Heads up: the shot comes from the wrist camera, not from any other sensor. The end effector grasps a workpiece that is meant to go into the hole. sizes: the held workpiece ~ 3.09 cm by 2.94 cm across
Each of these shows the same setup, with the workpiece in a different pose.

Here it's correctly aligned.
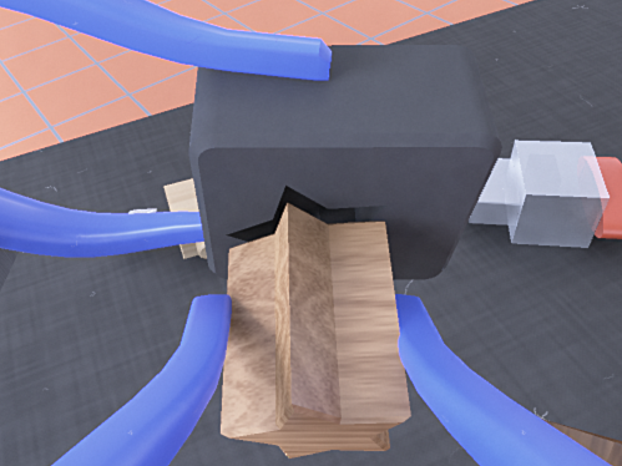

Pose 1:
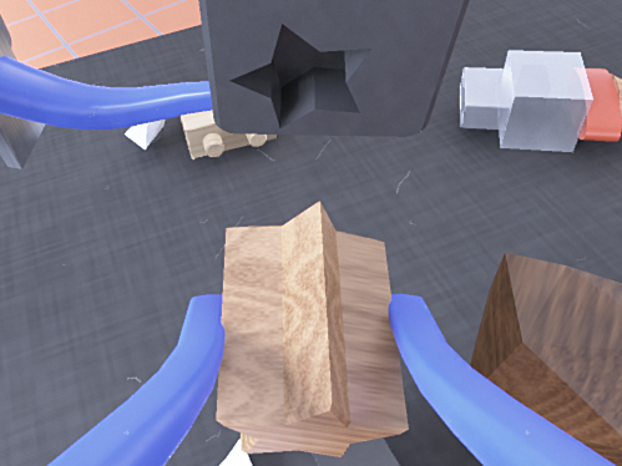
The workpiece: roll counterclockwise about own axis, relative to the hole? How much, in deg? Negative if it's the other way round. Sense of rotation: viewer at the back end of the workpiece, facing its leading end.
-27.3

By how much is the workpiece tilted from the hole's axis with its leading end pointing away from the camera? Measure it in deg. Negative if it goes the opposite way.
3.0

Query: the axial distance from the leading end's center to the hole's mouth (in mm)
39.4 mm
